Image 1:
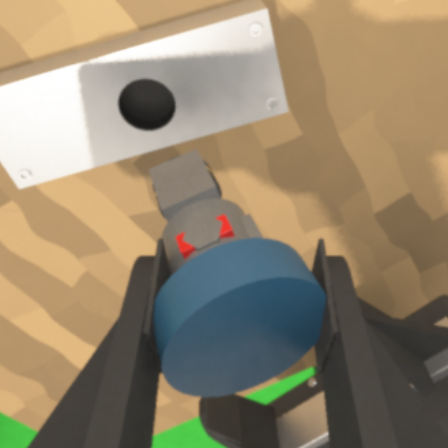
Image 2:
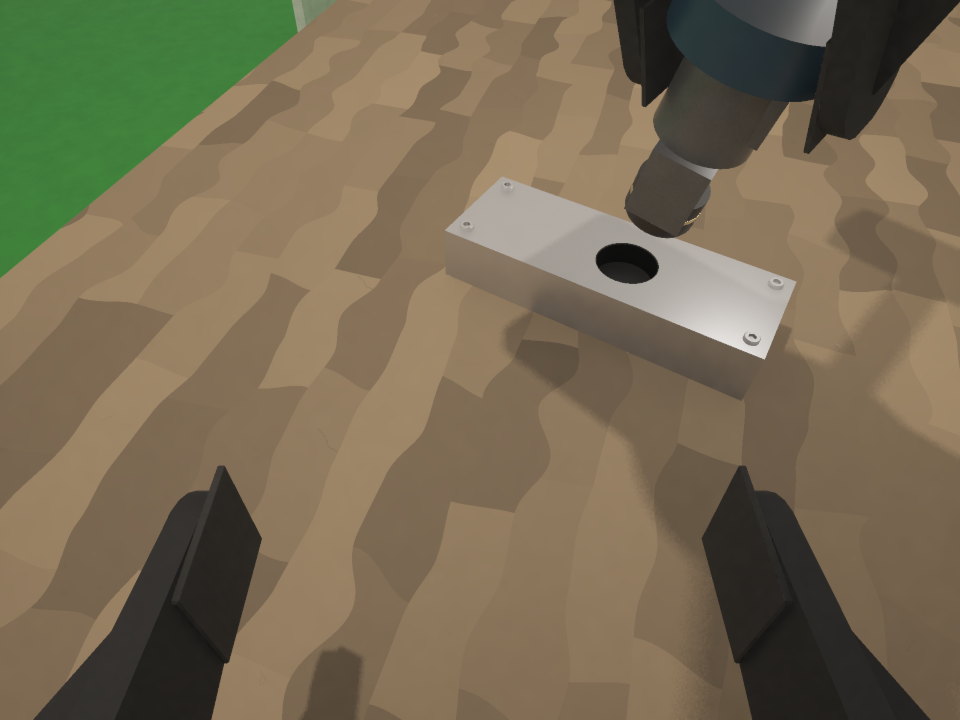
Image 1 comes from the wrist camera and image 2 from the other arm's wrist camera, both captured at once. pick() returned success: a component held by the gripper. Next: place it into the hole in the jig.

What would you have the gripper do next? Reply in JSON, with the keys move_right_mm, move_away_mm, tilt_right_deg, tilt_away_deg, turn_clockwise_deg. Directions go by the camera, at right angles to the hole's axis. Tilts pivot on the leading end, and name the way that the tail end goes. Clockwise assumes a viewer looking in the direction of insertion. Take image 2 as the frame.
{"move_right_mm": -4.9, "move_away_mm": 16.1, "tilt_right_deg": -10, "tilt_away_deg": 7, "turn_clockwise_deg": 0}
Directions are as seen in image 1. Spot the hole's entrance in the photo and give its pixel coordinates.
[147, 105]
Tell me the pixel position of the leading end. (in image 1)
[182, 179]
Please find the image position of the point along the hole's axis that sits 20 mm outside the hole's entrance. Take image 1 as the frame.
[143, 131]
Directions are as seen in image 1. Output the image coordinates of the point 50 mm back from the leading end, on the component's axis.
[232, 300]
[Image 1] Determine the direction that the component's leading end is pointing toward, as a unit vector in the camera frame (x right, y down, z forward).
[-0.34, -0.54, 0.77]
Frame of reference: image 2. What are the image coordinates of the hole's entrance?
[627, 262]
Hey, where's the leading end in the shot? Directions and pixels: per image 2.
[657, 212]
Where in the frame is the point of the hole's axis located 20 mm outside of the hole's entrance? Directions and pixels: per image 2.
[640, 212]
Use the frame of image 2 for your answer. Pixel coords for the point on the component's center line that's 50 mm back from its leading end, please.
[753, 41]
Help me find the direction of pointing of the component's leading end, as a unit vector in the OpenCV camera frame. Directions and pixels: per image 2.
[-0.16, 0.50, 0.85]
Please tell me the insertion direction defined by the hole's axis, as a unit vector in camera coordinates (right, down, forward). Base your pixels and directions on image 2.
[-0.02, 0.65, 0.76]
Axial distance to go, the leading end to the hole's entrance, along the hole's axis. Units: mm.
31.9 mm
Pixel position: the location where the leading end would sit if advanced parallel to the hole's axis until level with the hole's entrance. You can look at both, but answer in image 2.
[633, 297]
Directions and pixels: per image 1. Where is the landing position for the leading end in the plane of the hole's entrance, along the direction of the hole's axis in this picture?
[181, 133]
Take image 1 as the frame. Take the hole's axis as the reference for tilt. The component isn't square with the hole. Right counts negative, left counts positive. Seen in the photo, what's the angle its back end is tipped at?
-13°
